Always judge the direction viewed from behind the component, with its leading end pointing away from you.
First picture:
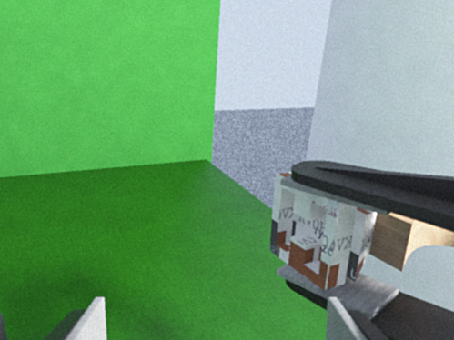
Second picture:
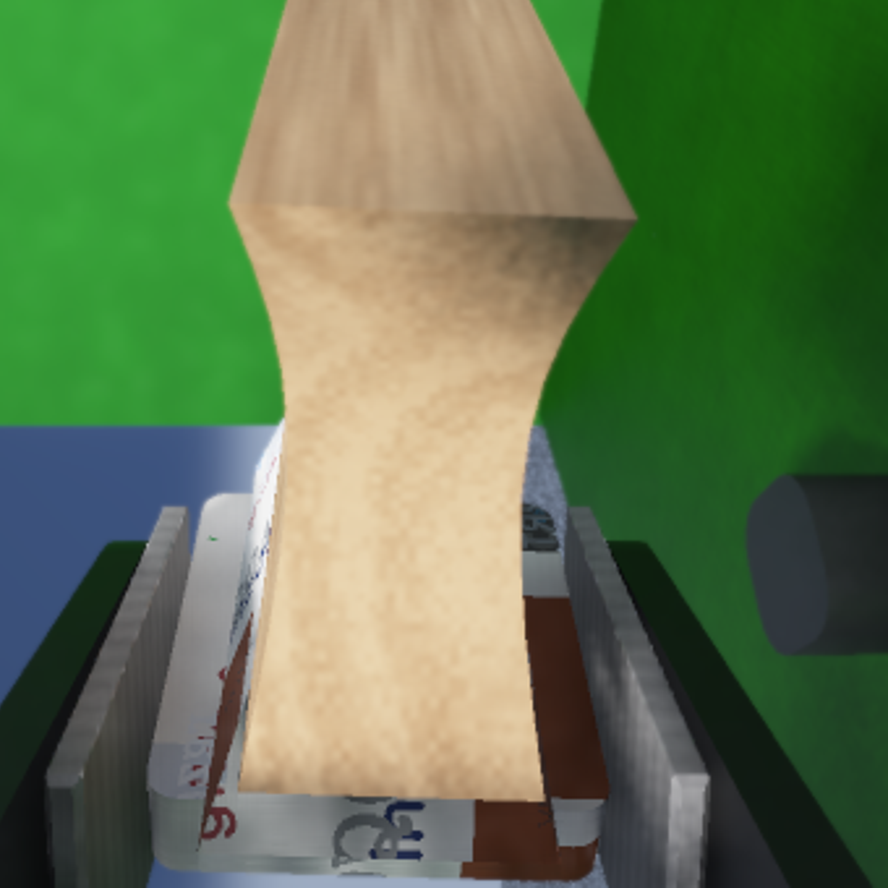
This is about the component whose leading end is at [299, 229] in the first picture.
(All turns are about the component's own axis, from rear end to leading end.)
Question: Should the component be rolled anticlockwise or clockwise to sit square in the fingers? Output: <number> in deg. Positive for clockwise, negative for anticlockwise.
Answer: 0
